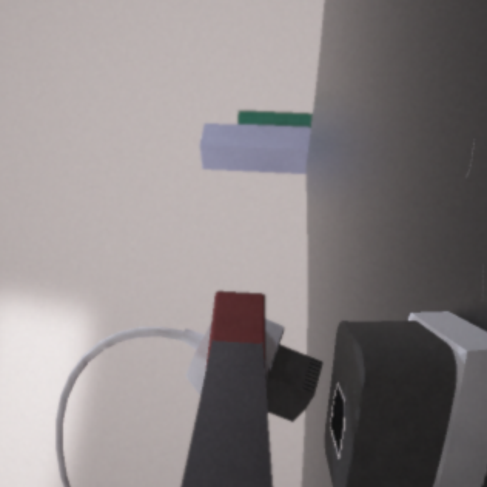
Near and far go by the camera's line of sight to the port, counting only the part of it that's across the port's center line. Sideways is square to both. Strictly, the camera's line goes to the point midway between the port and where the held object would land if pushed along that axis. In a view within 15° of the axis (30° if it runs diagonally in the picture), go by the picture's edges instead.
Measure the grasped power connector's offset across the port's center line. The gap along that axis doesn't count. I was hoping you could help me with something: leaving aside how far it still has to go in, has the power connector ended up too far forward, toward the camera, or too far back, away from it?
back

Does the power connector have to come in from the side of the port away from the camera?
Yes

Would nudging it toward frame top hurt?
Yes

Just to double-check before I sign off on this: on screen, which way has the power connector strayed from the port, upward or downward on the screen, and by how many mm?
Upward, 8.1 mm

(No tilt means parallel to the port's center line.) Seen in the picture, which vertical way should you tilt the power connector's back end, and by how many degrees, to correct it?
Down, 19.6°

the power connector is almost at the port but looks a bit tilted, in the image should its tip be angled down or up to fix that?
its tip should be angled up.
